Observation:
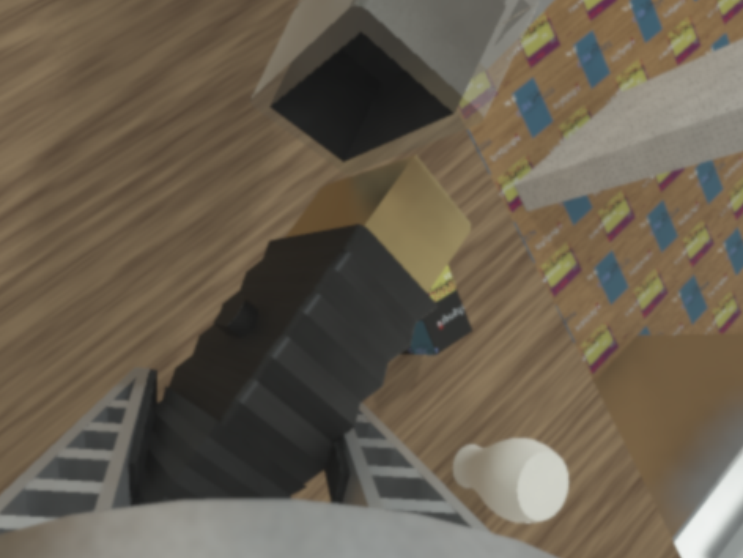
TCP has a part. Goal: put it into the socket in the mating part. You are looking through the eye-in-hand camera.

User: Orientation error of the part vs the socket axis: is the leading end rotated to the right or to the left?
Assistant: right

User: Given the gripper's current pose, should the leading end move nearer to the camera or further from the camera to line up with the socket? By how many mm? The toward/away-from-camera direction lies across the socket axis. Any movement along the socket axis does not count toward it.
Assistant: nearer, 19.6 mm

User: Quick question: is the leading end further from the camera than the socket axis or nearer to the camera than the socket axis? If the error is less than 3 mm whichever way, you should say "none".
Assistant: further

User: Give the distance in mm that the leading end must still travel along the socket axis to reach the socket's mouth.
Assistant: 1.7 mm

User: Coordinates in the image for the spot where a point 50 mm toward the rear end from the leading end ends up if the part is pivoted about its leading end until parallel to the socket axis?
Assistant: [281, 432]

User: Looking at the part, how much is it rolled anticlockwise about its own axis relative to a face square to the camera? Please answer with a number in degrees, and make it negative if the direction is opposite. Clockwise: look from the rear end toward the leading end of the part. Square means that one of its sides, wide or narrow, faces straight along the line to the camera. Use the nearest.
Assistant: -27

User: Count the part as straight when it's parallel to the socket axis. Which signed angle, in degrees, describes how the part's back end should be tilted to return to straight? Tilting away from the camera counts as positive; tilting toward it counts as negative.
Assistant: +5°

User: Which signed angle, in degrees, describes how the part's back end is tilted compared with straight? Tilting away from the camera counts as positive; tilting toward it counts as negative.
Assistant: -5°

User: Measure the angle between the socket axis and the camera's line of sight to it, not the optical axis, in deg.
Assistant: 59 deg

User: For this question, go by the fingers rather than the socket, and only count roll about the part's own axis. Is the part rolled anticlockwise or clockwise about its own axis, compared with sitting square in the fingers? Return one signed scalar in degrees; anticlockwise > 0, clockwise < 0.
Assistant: -24

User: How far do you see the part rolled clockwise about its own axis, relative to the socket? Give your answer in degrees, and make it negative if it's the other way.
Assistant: +2

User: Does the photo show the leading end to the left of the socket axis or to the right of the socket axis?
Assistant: right

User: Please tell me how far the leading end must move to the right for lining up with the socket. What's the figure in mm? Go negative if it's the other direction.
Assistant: -13.6

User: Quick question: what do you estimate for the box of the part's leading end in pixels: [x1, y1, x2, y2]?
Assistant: [327, 154, 470, 236]

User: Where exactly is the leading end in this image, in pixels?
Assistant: [392, 201]

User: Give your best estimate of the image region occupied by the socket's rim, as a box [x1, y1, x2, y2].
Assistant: [269, 31, 454, 162]

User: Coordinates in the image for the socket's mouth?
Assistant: [350, 109]

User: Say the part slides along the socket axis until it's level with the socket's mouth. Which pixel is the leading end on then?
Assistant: [396, 193]

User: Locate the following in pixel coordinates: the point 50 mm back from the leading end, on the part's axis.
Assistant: [244, 409]
